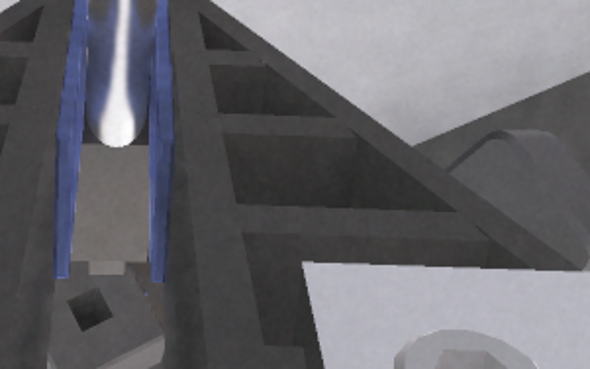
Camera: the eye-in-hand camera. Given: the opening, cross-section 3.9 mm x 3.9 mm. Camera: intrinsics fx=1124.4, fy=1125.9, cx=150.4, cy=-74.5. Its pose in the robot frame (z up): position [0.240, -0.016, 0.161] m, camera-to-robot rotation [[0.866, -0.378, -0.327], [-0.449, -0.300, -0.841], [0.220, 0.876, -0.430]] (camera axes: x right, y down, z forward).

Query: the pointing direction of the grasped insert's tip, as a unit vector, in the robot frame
[-0.55, -0.80, 0.26]
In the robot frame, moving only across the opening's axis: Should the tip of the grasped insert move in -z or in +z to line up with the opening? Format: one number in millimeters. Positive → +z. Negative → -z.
0.2
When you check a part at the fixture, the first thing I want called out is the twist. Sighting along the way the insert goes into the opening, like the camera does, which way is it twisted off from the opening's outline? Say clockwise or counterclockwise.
clockwise
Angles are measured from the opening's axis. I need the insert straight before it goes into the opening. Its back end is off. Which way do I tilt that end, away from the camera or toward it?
Toward the camera.
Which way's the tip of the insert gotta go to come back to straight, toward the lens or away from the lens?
Away
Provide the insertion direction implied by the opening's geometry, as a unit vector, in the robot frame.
[-0.58, -0.78, 0.22]
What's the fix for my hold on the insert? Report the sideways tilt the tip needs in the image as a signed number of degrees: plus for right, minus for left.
-3°
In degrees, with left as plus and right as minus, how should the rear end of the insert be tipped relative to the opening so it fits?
-3°
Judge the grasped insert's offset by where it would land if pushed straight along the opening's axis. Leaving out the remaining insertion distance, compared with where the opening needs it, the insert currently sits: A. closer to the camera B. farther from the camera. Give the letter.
B
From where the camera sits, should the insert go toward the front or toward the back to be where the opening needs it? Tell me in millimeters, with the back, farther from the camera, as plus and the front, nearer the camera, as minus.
-0.6 mm
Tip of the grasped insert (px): x=106, y=259
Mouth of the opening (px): x=90, y=308
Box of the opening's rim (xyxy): [66, 286, 113, 332]
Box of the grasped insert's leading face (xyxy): [88, 243, 123, 275]
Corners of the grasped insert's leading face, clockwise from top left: x=89, y=243, x=123, y=243, x=123, y=275, x=88, y=275
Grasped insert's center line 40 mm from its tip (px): x=121, y=24
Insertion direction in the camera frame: [-0.11, 0.65, 0.76]
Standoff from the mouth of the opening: 12.0 mm
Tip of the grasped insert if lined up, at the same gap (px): x=97, y=263
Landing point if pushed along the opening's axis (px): x=98, y=304
